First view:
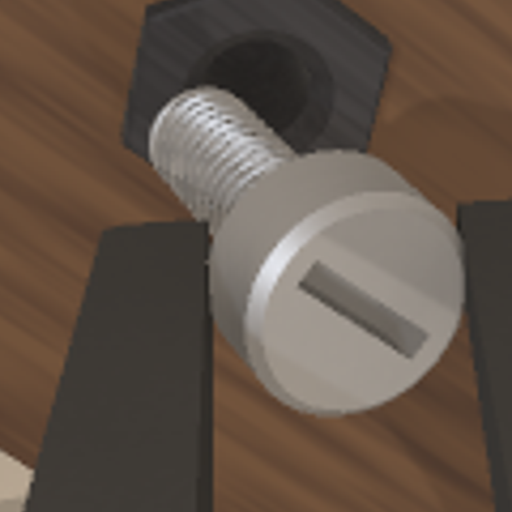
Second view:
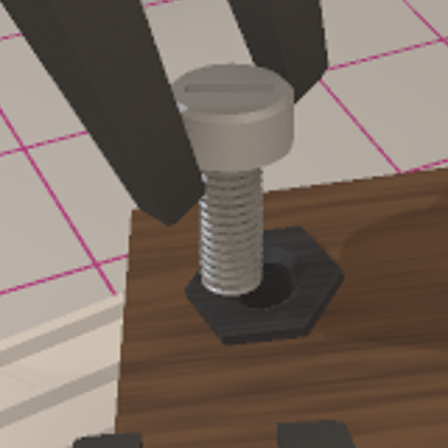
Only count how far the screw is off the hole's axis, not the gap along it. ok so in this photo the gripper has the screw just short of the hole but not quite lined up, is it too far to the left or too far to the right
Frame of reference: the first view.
too far to the left
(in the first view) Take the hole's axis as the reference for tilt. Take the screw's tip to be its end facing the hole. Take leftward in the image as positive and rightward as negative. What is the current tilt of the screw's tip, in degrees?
16.6°
